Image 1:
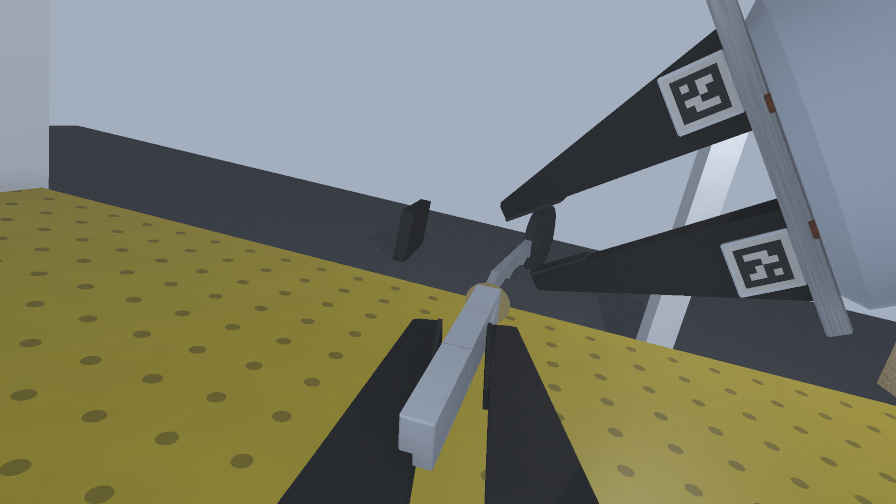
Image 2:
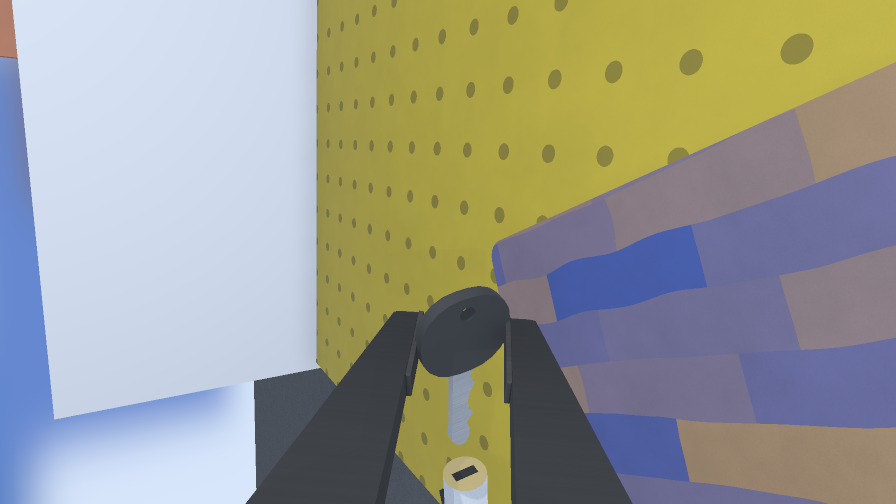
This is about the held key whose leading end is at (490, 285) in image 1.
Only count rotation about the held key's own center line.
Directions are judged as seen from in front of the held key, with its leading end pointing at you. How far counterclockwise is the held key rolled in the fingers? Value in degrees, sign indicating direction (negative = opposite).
-31

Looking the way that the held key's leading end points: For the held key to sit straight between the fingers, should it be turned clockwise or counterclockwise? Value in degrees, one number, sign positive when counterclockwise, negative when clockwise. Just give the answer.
-31

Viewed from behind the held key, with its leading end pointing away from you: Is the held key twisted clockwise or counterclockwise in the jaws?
counterclockwise
